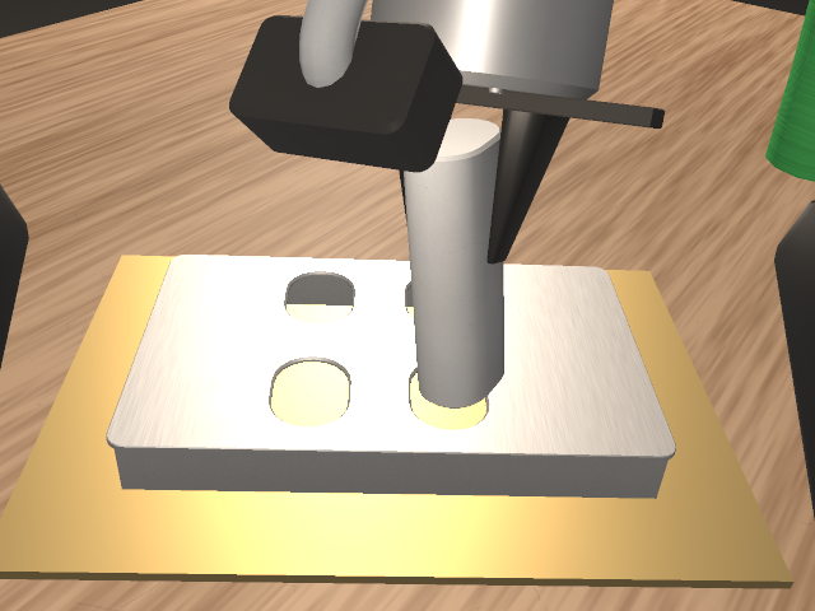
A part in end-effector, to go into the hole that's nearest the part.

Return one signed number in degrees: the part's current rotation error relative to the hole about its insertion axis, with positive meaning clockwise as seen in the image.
33
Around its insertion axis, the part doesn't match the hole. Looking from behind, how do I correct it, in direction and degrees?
Counter-clockwise by 33°
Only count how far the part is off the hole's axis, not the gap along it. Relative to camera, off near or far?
Near
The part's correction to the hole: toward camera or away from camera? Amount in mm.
Away from camera, 2.2 mm.
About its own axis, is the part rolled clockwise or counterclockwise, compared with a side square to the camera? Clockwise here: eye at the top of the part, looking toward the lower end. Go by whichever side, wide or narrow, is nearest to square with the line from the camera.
Clockwise
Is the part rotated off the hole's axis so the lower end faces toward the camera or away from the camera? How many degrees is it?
3° toward
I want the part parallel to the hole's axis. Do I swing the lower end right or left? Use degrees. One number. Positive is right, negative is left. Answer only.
-7
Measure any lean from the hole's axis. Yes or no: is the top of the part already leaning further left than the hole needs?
yes
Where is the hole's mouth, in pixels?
(448, 393)
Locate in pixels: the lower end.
(462, 380)
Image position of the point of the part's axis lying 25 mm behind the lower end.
(460, 325)
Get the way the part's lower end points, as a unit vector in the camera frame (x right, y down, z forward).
[0.06, 0.86, 0.51]
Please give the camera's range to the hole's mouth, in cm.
34.6 cm
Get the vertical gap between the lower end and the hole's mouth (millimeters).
9.0
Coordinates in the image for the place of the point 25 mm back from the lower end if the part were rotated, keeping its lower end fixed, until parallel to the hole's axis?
(467, 328)
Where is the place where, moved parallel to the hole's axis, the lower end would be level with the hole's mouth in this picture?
(460, 398)
